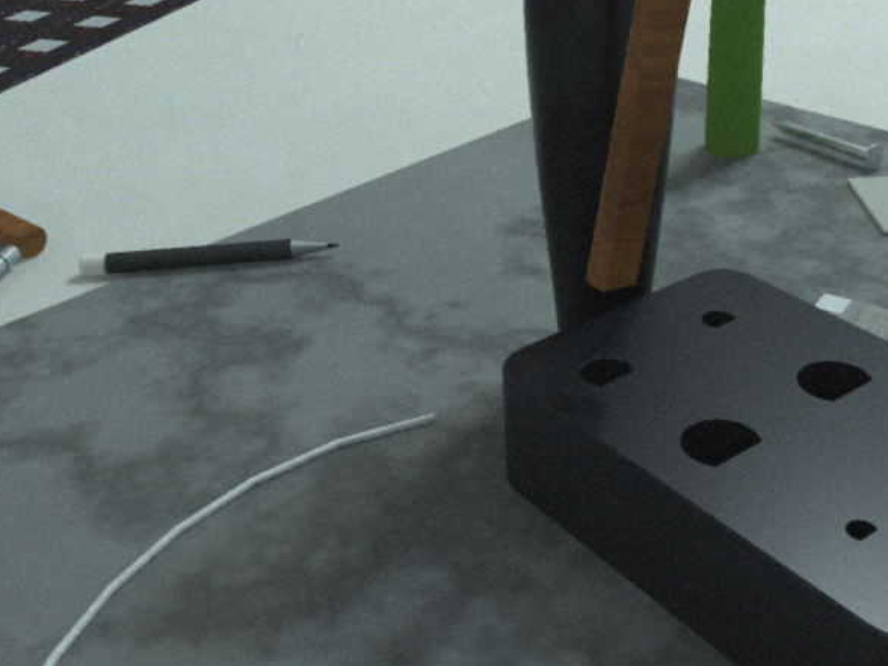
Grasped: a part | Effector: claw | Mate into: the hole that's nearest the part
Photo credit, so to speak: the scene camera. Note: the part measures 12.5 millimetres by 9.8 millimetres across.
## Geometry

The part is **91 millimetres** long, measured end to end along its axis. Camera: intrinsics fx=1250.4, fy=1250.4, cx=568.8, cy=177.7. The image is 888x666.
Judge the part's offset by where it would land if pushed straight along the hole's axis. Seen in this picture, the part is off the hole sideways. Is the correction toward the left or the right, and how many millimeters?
Toward the left, 1 mm
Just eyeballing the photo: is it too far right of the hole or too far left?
It's too far right.
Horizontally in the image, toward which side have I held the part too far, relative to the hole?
The right.
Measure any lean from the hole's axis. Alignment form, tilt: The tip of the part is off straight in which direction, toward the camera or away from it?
The tip is off straight by 2.2° toward the camera.
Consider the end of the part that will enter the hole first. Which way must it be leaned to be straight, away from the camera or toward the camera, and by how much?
Away from the camera, 2.2°
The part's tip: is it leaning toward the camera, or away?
toward
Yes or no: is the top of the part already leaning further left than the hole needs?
no
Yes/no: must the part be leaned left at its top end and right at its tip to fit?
yes
